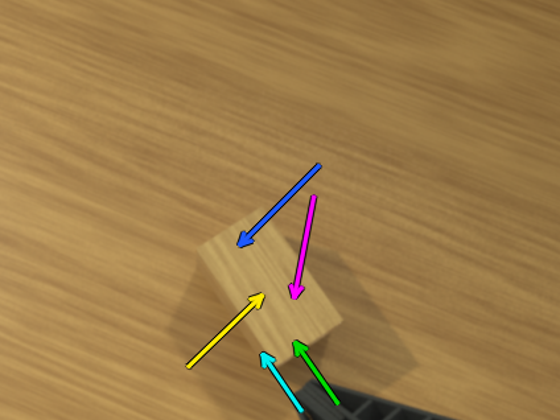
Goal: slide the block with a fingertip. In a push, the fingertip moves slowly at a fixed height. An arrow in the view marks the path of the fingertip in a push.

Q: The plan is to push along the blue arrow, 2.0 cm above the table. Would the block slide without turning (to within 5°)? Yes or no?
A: No
